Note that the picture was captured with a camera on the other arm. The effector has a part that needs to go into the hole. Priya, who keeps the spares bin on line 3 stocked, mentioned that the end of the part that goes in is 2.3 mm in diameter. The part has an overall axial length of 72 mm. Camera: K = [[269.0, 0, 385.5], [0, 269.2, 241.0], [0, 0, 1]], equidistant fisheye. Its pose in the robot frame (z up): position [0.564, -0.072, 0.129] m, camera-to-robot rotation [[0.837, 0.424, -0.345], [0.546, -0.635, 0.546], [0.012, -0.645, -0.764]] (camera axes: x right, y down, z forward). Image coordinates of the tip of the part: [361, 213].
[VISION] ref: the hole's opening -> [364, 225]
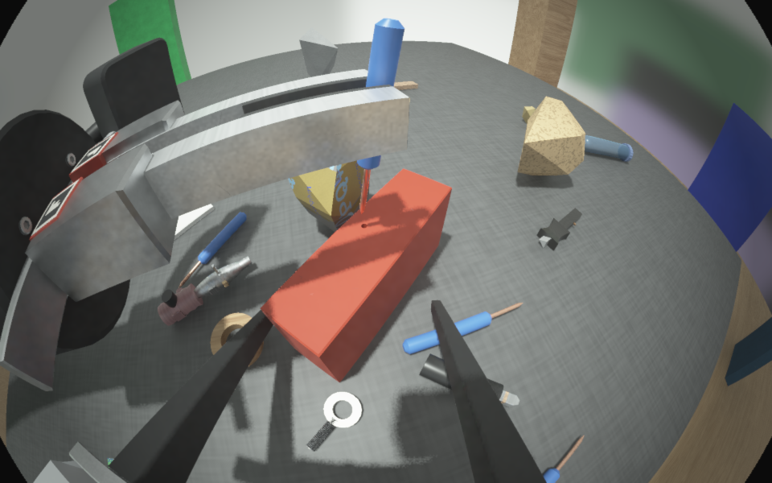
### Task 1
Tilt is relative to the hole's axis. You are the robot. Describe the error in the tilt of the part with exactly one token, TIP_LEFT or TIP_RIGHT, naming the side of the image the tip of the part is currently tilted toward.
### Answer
TIP_LEFT
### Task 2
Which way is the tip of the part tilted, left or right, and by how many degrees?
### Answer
Left, 7.8 degrees
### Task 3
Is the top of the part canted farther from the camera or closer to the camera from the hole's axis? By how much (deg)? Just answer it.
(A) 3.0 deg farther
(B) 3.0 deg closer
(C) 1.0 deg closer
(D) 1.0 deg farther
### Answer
B
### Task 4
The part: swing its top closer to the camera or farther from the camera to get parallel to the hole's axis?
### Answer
farther
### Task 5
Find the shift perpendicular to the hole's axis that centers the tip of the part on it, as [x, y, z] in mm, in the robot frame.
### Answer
[0.0, 1.1, 0.0]
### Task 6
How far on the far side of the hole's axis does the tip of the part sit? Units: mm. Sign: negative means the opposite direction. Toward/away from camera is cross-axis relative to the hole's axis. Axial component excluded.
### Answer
-0.8
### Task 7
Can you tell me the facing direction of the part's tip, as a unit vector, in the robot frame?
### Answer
[-0.14, -0.05, -0.99]
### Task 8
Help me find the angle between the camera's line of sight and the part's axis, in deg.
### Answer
43.7 deg
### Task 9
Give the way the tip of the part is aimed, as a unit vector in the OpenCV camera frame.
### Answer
[-0.15, 0.61, 0.78]
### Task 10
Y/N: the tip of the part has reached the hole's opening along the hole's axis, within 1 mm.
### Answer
no
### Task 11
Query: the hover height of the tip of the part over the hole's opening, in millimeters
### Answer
7.9 mm
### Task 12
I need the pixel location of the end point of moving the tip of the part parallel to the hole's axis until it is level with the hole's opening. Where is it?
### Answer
[362, 227]
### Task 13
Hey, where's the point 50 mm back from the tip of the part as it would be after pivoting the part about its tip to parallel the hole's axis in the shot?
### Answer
[354, 90]
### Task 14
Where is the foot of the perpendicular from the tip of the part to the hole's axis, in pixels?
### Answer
[363, 212]
